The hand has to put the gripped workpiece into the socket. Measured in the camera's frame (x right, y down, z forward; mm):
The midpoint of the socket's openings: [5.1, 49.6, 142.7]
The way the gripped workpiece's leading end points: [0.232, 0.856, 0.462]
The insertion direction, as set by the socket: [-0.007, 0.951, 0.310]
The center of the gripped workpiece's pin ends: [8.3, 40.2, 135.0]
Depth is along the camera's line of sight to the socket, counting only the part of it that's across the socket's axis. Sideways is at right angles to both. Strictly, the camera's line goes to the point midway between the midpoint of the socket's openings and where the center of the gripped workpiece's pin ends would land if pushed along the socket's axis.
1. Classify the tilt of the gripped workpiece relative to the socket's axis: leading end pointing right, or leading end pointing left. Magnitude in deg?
13° right
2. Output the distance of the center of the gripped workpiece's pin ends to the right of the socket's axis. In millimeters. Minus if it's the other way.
3
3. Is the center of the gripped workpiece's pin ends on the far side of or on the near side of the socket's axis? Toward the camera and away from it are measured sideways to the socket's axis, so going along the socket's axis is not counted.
near side
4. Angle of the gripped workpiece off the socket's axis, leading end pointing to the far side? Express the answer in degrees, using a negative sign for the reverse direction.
11
